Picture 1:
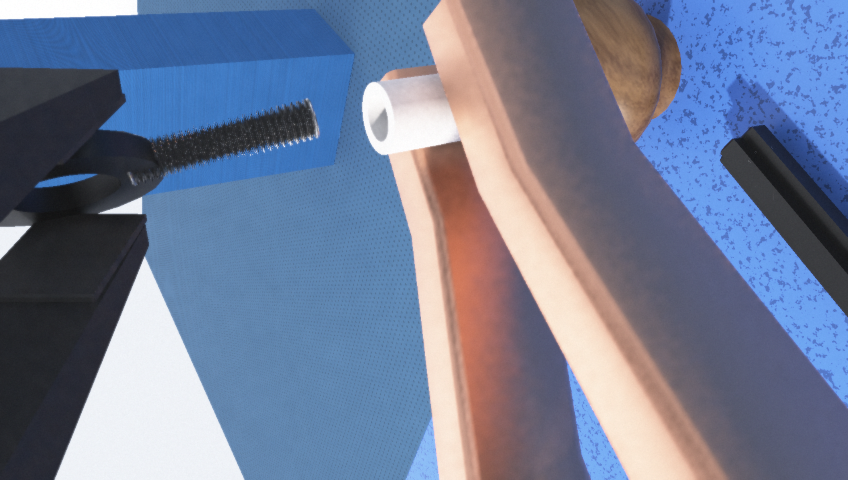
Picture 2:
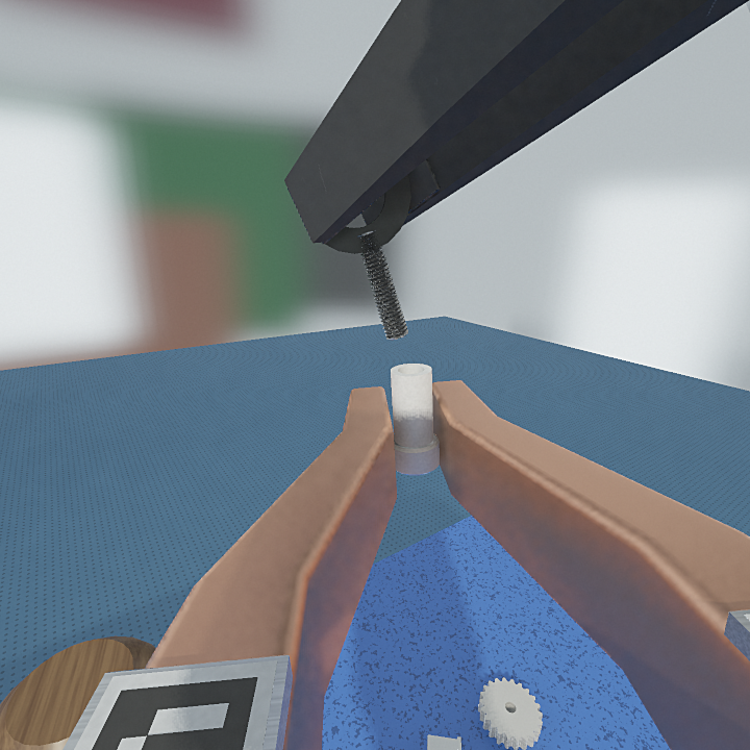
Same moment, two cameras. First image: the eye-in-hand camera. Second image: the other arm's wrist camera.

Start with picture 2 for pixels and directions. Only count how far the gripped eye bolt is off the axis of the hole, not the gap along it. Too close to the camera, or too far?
Too far.

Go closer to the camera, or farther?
Closer.

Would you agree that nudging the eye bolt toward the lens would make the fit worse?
No

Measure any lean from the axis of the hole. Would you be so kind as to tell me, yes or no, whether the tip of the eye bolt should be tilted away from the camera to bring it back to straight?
No

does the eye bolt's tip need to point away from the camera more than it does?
no

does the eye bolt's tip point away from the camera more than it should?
yes

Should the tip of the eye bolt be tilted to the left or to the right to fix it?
The tip should be tilted to the left.

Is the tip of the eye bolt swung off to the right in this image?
Yes.

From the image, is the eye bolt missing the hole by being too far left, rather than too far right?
Yes

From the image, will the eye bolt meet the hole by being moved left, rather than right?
No
